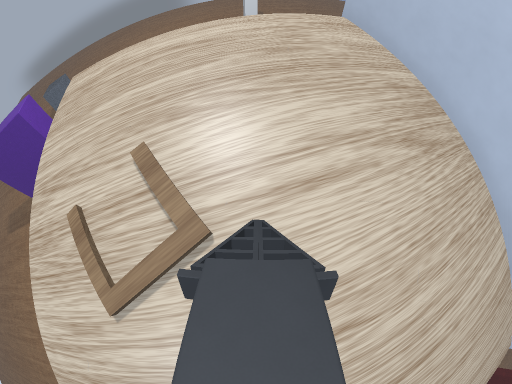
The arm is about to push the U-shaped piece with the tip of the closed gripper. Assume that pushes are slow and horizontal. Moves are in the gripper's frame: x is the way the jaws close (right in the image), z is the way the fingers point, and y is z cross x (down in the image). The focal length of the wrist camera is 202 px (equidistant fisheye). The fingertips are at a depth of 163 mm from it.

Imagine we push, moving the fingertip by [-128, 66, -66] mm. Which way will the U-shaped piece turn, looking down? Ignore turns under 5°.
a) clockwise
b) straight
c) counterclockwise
b
